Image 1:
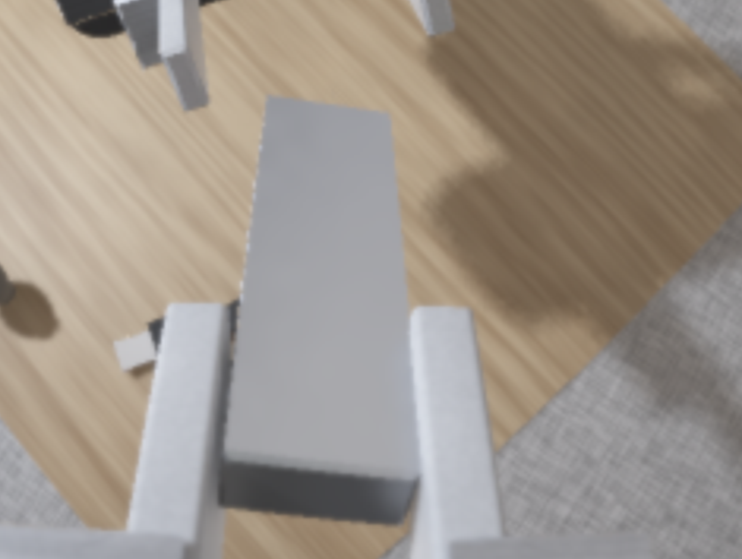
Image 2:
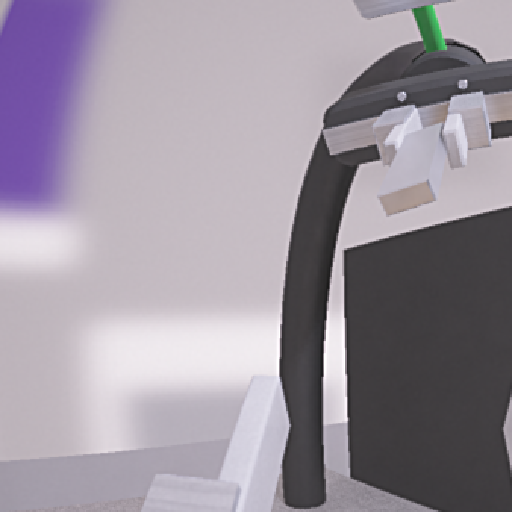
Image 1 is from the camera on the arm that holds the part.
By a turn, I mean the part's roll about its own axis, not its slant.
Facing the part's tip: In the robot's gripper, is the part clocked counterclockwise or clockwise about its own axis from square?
Counterclockwise
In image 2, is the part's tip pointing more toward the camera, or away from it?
Toward
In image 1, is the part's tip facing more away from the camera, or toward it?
Away
